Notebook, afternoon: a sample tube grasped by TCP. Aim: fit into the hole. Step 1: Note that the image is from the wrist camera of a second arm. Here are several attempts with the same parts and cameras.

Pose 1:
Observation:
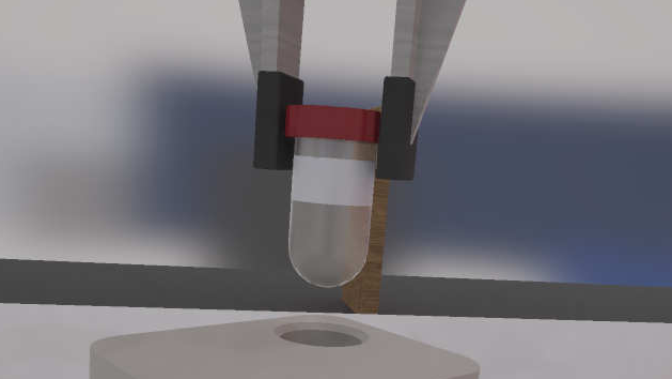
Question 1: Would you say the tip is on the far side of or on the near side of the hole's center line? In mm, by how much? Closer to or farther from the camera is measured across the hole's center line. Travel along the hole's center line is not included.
0.0 mm
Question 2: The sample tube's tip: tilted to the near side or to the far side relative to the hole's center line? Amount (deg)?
0 degrees
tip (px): [325, 285]
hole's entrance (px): [321, 333]
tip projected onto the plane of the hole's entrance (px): [321, 333]
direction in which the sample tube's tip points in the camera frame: [-0.08, 0.98, 0.19]
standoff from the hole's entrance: 14.7 mm

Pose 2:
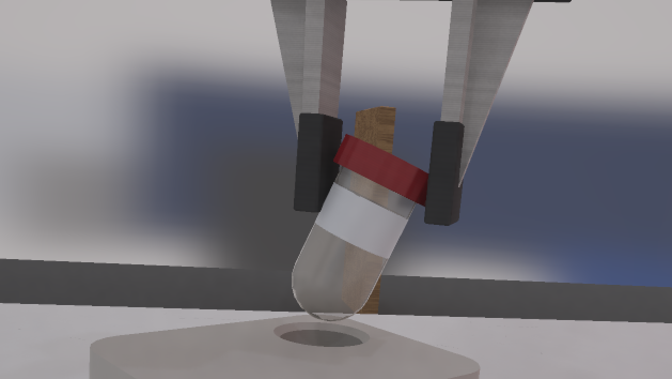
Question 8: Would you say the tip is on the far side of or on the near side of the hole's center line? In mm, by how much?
near side, 4.5 mm
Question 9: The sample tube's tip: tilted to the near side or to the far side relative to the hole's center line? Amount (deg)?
0 degrees
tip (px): [314, 315]
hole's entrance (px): [321, 333]
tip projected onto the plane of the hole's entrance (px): [313, 336]
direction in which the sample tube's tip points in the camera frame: [-0.44, 0.88, 0.16]
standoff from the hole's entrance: 6.4 mm
